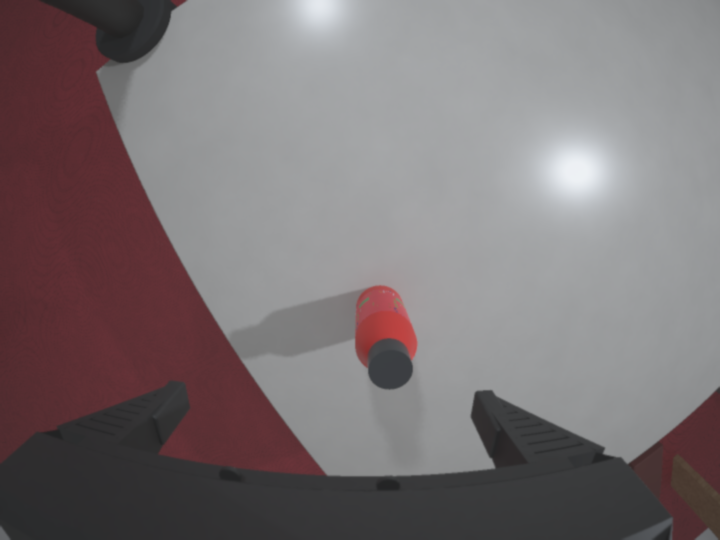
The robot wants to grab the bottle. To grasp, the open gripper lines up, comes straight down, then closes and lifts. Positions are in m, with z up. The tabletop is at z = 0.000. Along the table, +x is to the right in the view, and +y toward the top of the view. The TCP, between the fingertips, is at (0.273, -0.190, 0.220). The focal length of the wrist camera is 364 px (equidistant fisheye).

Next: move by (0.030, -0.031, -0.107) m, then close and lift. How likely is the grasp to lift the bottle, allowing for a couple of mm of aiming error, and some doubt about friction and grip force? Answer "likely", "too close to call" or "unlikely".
likely
